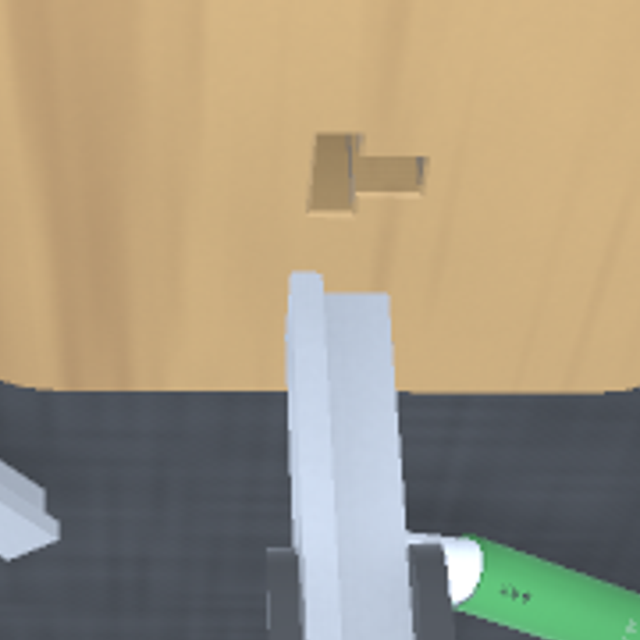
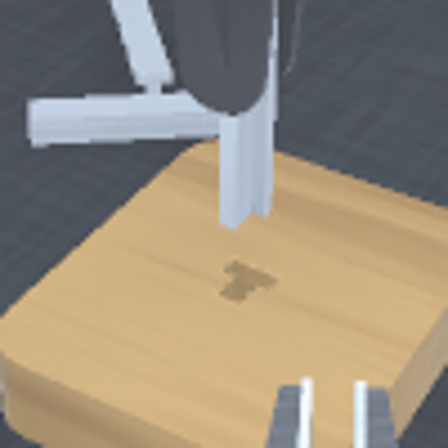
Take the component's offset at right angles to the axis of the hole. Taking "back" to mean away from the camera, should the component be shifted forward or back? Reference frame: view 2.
forward
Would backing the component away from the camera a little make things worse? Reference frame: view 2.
Yes
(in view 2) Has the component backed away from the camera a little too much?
Yes
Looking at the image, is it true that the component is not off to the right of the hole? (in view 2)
Yes
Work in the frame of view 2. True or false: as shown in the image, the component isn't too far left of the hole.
False
